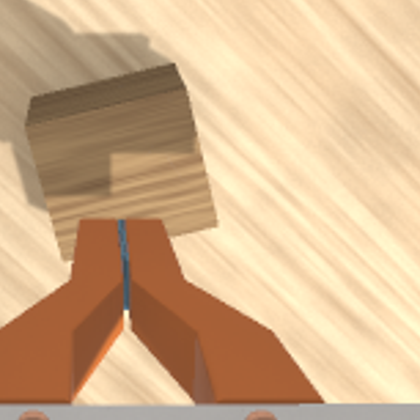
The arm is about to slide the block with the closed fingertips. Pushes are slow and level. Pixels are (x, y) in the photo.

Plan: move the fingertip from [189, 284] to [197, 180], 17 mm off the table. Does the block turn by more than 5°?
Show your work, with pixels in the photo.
In the photo, it goes mostly up.
The center of mass is at [120, 158]. Projected to the push's height, it's at [121, 166].
The push's line passes right of the center of mass.
Pushing up, right of the center of mass, turns it counterclockwise.
Answer: Yes
